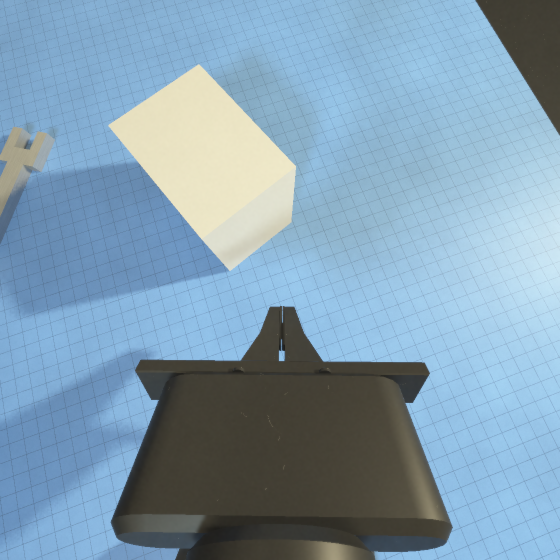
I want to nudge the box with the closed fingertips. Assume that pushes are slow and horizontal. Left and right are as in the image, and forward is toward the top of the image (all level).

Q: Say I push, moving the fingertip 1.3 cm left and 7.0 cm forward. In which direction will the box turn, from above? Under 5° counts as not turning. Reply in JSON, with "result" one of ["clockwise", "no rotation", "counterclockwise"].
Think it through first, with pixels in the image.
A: The push goes from (282, 308) to (261, 195).
In the image, it goes mostly up.
The center of mass is at (216, 182). Projected to the push's height, it's at (211, 170).
The push's line passes right of the center of mass.
Pushing up, right of the center of mass, turns it counterclockwise.
Answer: {"result": "counterclockwise"}
